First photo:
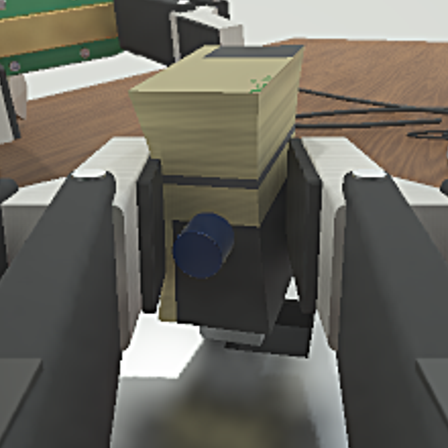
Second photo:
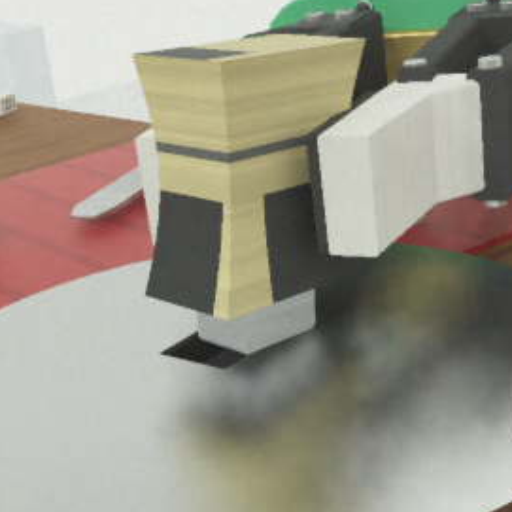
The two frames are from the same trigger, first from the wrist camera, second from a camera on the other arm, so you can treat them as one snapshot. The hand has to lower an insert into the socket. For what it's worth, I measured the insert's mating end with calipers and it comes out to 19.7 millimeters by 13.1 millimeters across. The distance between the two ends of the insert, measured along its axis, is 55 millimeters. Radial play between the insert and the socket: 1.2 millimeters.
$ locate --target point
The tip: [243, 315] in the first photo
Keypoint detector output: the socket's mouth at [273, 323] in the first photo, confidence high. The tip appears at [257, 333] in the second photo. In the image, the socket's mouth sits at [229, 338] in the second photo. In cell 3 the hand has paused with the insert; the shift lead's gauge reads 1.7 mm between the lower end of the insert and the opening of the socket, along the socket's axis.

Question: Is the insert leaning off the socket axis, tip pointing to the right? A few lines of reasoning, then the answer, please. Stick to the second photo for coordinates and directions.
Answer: Tip at [257, 333]
50 mm back along its center line: [251, 76]
If it were straight, that would be at [225, 81]
The difference has a component of 26.9 px to the right
At about 5.51 px/mm, that's 26.9 / 5.51 = 4.9 mm
Its rear end leans asin(4.9 / 50) = 6° that way, so its tip points to the left
Final answer: No

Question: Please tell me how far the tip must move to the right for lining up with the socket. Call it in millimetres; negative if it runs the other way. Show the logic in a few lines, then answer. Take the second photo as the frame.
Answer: Tip at [257, 333], socket at [229, 338]
Gap along the axis ≈ 1.7 mm
Pushed straight in, it lands at [258, 341]
Its miss has a component of 28.5 px to the right
Scale that way ≈ 5.01 px/mm
Offset = 28.5 / 5.01 = 5.7 mm
Final answer: -5.7

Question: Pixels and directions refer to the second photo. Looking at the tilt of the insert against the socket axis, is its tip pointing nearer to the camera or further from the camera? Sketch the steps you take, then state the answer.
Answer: Tip at [257, 333]
50 mm back along its center line: [251, 76]
If it were straight, that would be at [225, 81]
The difference has a component of 2.6 px further from the camera
At about 1.05 px/mm, that's 2.6 / 1.05 = 2.5 mm
Its rear end leans asin(2.5 / 50) = 3° that way, so its tip points nearer to the camera
Final answer: Nearer

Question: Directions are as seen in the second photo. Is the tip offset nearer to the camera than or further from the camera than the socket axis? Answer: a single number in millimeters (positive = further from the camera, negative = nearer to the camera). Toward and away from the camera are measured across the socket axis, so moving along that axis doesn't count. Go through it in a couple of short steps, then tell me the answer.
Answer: The second photo: tip at [257, 333], socket at [229, 338]
The first photo: tip at [243, 315], socket at [273, 323]
Let g be the gap along the axis, d the offset away from the second photo's camera, and s the offset to the right in the second photo
s ≈ 5.7 mm
In the second photo it looks 0.1 mm out along the axis: 0.92 g + 0.4 d - 0.01 s = 0.1
In the first photo it looks 1.3 mm out along the axis: 0.86 g - 0.42 d - 0.28 s = 1.3
Solving: g = 1.7 mm, d = -3.5 mm
Final answer: -3.5

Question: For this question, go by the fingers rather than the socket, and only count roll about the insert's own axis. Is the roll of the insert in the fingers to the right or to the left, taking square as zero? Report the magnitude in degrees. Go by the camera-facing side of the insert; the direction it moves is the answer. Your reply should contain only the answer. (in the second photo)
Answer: Left, 17°

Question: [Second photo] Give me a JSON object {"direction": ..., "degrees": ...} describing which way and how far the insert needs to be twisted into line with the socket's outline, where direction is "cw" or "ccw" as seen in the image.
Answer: {"direction": "ccw", "degrees": 5}
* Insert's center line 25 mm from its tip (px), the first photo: [236, 213]
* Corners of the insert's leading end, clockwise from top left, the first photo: [228, 290], [280, 295], [260, 345], [202, 338]
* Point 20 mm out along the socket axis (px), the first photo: [275, 239]
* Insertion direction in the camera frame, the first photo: [0.00, 0.95, 0.30]
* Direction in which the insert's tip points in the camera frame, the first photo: [0.06, 0.92, 0.39]
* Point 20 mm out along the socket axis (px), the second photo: [216, 244]
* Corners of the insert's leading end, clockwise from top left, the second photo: [201, 339], [266, 315], [312, 328], [247, 354]
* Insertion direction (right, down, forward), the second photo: [0.13, 0.91, 0.39]
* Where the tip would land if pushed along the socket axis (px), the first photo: [243, 322]
